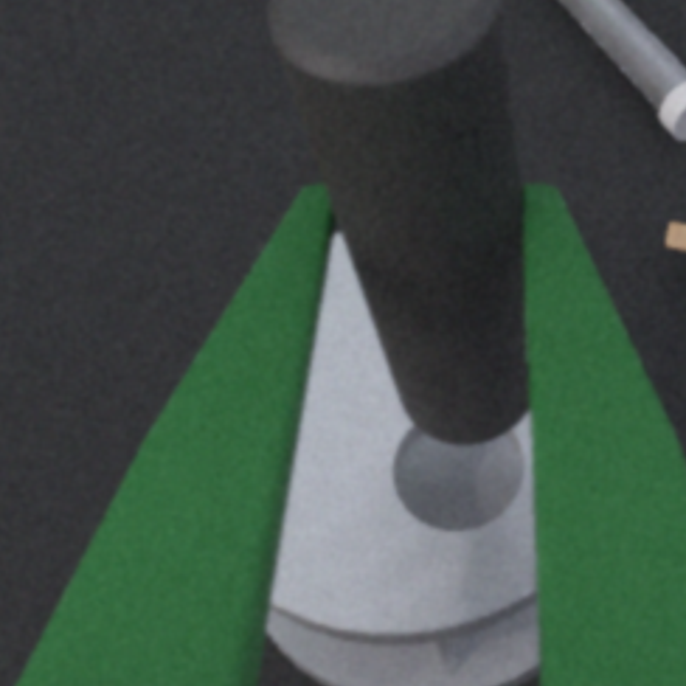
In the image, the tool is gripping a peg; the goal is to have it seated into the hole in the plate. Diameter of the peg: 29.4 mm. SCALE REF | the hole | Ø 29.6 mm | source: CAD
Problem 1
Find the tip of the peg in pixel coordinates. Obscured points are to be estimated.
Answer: (469, 381)
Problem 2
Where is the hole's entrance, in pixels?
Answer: (458, 465)
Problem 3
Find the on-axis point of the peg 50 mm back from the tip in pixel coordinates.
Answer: (439, 248)
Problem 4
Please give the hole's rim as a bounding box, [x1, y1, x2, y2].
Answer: [392, 406, 524, 531]
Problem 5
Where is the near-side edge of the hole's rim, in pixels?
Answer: (468, 530)
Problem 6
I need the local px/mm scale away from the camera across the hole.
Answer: 4.2
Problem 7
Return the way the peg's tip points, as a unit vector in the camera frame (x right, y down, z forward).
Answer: [0.08, 0.62, 0.78]
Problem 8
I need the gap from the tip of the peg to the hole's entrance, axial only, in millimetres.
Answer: 27 mm
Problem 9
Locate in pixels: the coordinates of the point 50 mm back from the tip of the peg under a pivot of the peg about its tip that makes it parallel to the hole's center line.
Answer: (448, 231)
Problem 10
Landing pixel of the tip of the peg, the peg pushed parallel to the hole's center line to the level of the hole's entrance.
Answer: (477, 443)
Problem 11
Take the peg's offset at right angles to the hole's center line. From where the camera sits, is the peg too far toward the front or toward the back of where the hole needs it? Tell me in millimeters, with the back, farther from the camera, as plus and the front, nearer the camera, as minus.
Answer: +5 mm
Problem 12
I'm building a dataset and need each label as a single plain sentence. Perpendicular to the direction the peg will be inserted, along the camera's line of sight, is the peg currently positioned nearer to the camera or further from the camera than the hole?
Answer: It is positioned further from the camera.
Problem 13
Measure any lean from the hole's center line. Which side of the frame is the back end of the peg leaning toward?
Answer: Left
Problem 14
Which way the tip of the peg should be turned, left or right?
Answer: It should be turned to the left.
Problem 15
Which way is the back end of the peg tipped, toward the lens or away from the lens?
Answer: Toward the lens
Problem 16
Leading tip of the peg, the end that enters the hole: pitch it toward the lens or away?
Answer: Toward the lens
